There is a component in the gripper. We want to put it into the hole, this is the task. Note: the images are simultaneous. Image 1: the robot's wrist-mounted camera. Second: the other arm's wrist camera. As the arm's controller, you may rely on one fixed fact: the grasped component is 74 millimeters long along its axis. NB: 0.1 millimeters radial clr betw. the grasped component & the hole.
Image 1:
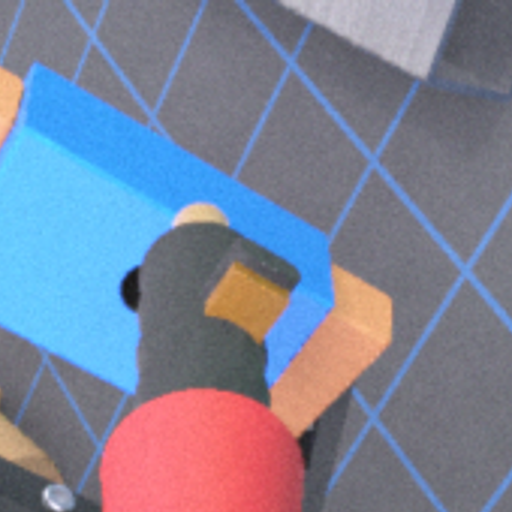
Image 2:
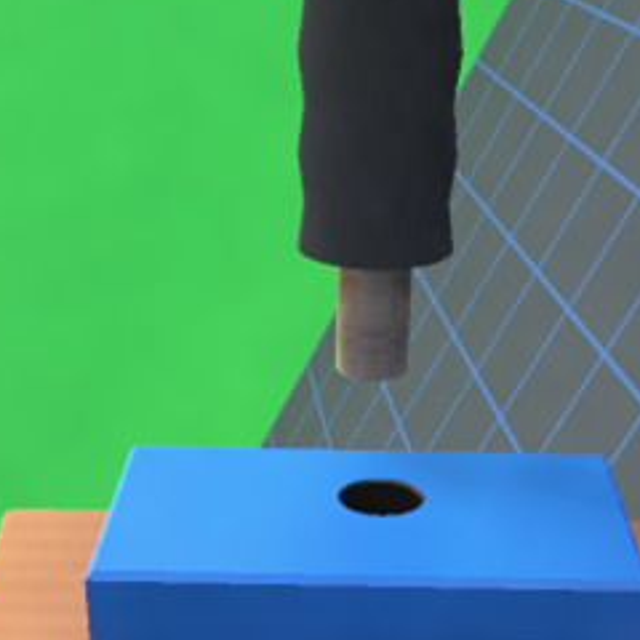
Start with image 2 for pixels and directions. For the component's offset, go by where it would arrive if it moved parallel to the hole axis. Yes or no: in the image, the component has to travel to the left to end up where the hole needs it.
No
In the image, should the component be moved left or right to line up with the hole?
Right
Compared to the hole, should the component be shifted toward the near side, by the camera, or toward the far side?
Toward the near side, 11 mm.
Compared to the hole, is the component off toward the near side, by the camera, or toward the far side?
Toward the far side, 11 mm.
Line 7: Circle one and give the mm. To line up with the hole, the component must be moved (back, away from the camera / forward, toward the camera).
Forward, toward the camera, 11 mm
